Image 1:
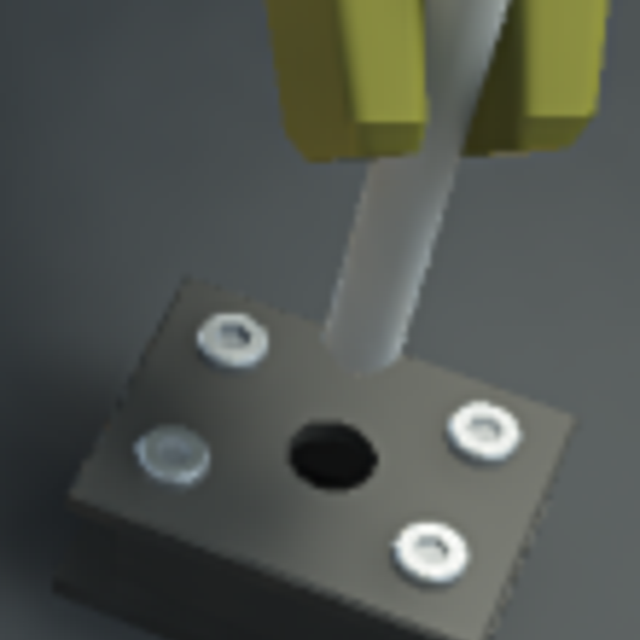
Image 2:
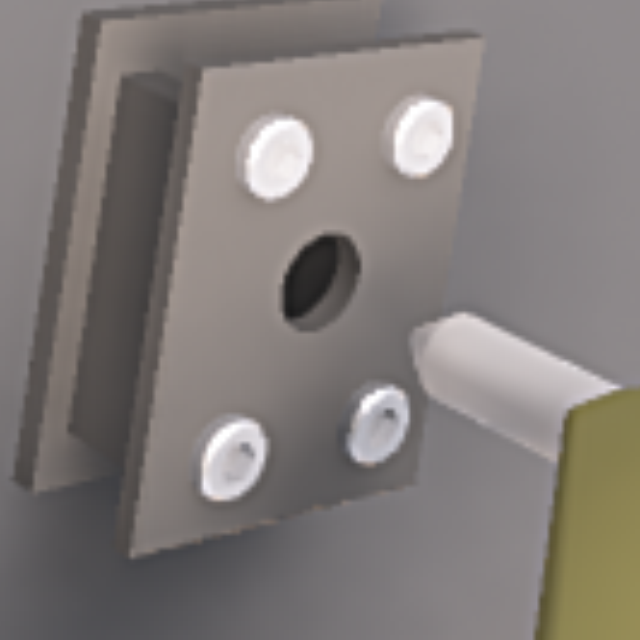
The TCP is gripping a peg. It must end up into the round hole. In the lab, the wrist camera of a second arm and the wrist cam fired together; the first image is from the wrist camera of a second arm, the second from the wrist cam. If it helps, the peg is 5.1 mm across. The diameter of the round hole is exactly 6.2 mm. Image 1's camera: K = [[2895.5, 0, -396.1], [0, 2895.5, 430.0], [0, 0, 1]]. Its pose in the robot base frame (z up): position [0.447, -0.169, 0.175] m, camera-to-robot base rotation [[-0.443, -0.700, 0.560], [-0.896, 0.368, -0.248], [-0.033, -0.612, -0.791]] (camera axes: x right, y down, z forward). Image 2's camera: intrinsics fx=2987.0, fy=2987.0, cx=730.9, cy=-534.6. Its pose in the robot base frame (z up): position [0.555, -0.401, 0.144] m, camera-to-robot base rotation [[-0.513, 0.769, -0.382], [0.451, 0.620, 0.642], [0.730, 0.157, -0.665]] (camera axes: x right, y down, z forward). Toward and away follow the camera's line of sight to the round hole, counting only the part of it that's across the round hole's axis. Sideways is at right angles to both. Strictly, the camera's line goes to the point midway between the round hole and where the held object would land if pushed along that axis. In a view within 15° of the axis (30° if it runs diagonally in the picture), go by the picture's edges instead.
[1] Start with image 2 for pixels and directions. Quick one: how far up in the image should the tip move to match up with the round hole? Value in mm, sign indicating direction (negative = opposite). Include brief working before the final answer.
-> Tip at [418, 338], round hole at [320, 282]
Gap along the axis ≈ 9.3 mm
Pushed straight in, it lands at [317, 285]
Its miss has a component of 3.8 px down in the image
Scale that way ≈ 17.16 px/mm
Offset = 3.8 / 17.16 = 0.2 mm
Answer: 0.2
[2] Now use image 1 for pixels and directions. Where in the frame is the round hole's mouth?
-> [331, 455]
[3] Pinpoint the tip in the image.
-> [353, 369]
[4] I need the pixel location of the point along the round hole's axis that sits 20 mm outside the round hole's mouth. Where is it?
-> [383, 267]
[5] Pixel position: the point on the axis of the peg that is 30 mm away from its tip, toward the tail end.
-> [445, 53]
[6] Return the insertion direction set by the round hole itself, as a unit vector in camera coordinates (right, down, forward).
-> [0.03, 0.61, 0.79]
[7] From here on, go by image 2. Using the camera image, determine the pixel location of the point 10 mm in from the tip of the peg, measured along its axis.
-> [535, 398]
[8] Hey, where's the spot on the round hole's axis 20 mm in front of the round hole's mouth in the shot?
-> [546, 402]
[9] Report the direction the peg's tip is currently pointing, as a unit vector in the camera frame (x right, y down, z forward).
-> [-0.74, -0.15, 0.66]
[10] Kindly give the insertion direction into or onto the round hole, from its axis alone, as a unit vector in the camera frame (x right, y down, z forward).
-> [-0.73, -0.16, 0.66]
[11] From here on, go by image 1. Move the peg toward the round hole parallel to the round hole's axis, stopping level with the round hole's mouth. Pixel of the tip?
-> [331, 452]
